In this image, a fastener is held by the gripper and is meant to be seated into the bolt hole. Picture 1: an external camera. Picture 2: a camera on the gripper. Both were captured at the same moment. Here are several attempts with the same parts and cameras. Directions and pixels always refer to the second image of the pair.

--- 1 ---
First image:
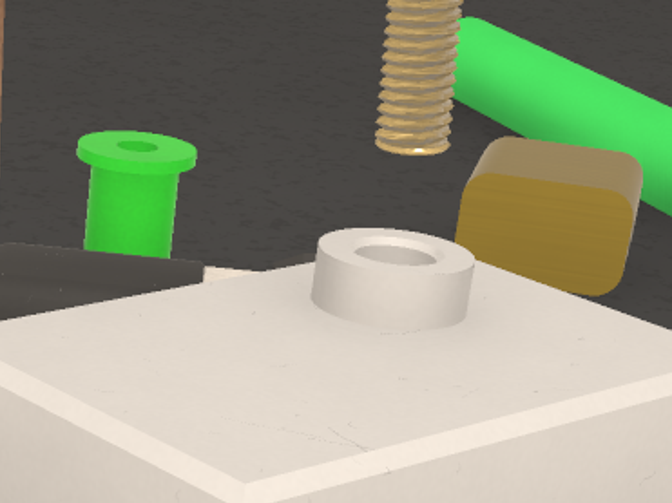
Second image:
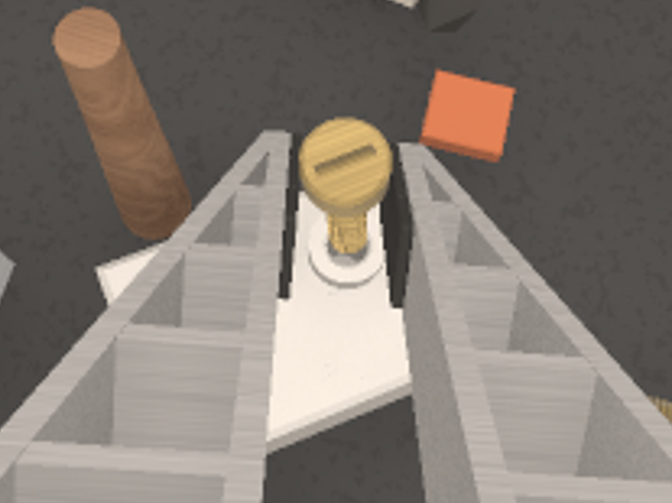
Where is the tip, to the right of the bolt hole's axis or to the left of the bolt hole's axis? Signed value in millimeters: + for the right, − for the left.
-0.6

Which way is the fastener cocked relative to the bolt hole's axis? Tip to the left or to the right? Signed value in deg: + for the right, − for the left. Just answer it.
+4

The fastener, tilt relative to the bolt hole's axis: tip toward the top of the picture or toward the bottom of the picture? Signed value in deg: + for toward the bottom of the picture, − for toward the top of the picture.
0

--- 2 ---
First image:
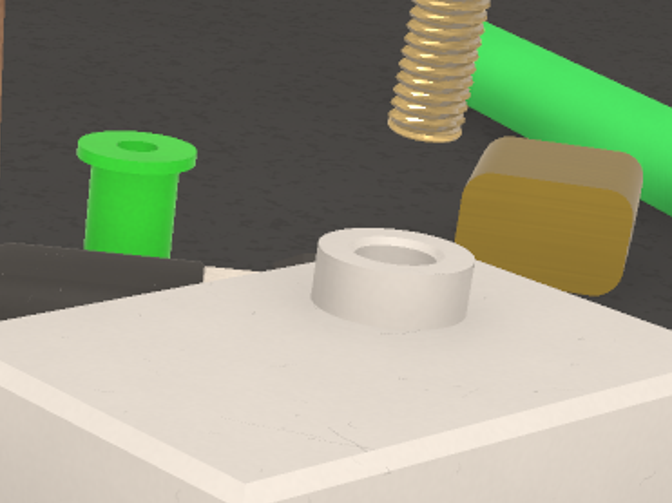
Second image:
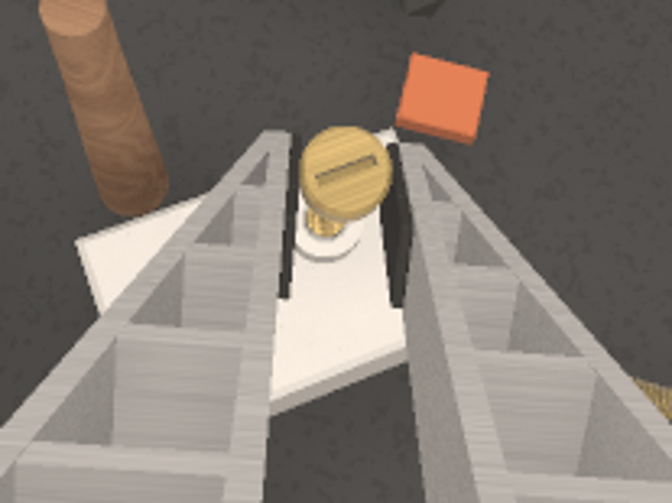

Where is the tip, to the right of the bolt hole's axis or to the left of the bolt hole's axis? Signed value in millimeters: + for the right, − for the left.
0.0

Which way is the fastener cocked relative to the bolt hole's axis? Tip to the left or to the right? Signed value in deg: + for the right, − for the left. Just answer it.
-2

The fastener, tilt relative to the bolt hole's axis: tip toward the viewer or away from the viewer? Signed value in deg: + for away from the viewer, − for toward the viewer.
+6

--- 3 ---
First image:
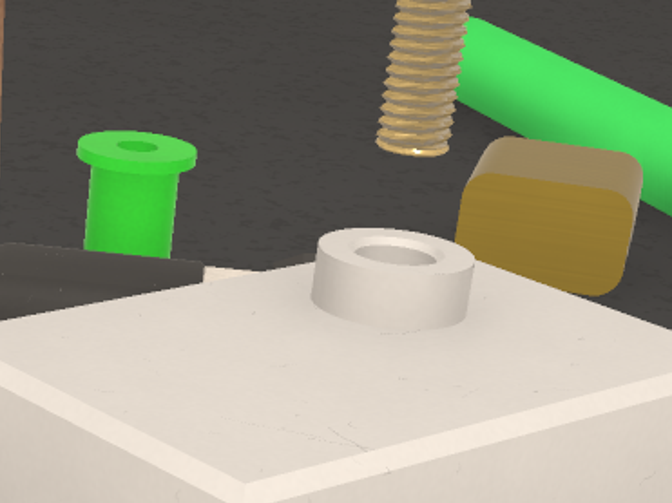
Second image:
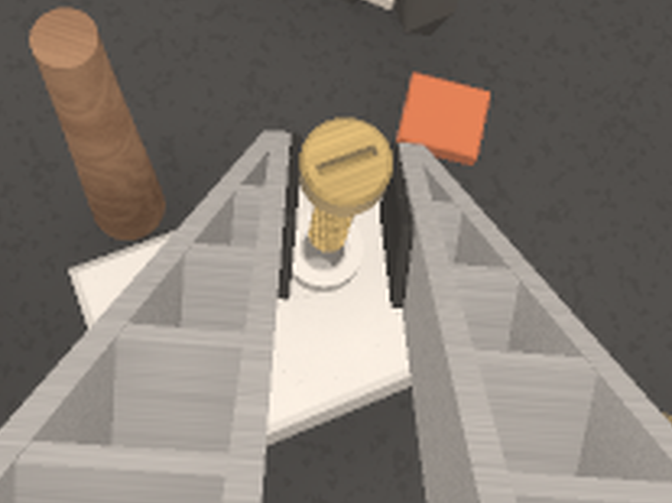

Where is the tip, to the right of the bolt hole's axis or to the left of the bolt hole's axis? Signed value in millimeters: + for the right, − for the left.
0.0

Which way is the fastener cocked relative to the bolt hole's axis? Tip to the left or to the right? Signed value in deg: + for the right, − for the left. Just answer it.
0

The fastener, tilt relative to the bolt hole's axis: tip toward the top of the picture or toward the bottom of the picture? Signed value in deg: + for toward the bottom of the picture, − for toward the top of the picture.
0

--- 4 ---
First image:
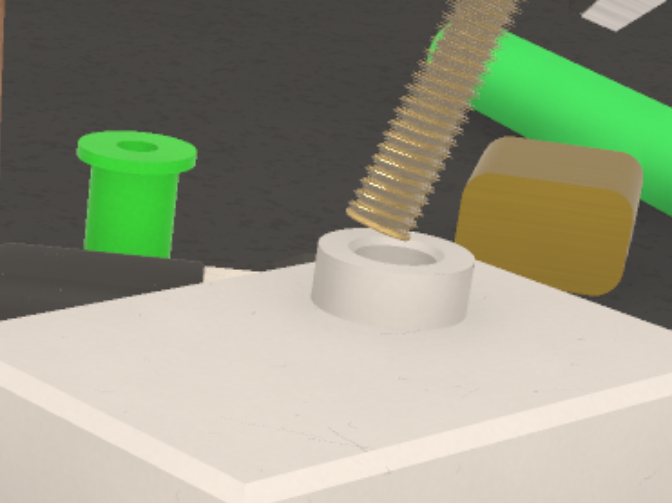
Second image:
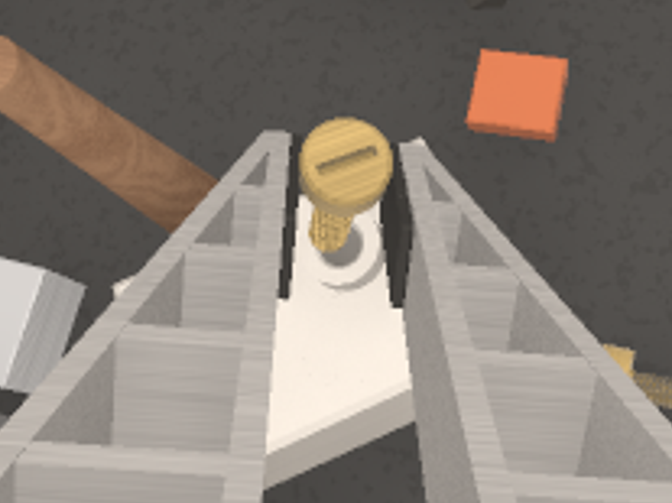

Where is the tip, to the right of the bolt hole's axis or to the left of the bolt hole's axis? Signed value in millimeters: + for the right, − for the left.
-1.9

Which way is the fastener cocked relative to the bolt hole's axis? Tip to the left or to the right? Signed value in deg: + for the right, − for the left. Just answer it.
-20
